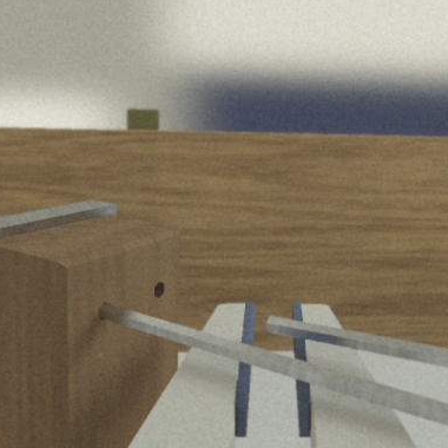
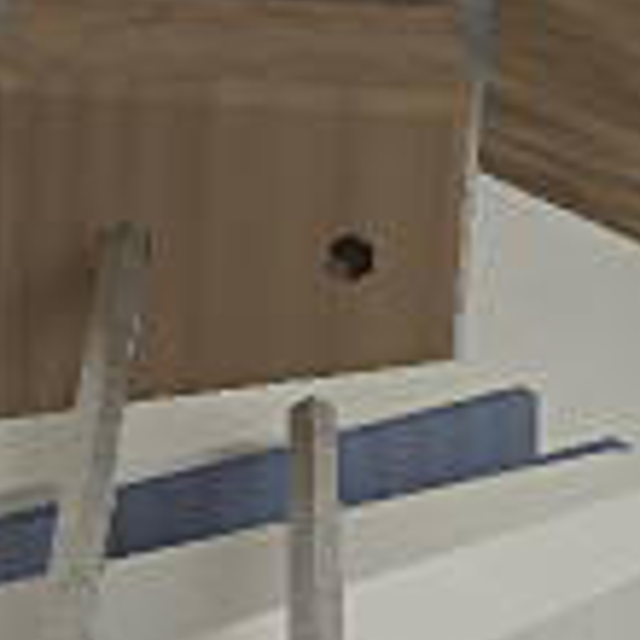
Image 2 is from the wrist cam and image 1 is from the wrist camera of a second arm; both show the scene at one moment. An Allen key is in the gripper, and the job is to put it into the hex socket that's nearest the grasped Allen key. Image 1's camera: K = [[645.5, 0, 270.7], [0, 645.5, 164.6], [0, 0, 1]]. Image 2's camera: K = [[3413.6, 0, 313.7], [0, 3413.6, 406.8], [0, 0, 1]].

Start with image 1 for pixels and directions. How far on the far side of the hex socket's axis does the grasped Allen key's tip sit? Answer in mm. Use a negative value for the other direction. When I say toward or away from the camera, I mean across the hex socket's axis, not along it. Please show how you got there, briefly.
Image 1: tip at (270, 324), hex socket at (159, 289)
Image 2: tip at (312, 418), hex socket at (350, 258)
Let g be the gap along the axis, d the offset away from image 1's camera, and s the offset downward in image 1
s ≈ 0.8 mm
In image 1 it looks 19.6 mm out along the axis: 0.78 g + 0.63 d = 19.6
In image 2 it looks -2.4 mm across the axis (right is positive): 0.87 d - 0.49 s = -2.4
Solving: g = 27.0 mm, d = -2.3 mm
Answer: -2.3
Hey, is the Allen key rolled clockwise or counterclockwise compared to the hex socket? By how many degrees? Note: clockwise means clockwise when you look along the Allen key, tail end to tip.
Can't tell exactly from this view: somewhere between 10° clockwise and 18° counterclockwise. I'd look again from closer, or from another side.
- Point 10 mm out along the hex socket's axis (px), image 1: (200, 300)
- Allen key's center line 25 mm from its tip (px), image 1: (411, 351)
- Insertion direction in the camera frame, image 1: [-0.85, -0.10, 0.52]
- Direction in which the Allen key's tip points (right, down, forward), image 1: [-0.85, -0.04, 0.52]
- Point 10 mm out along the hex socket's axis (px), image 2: (352, 315)
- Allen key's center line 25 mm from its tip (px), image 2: (314, 585)
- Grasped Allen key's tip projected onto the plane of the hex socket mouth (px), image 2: (312, 253)
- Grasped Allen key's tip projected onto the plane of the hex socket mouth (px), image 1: (150, 292)
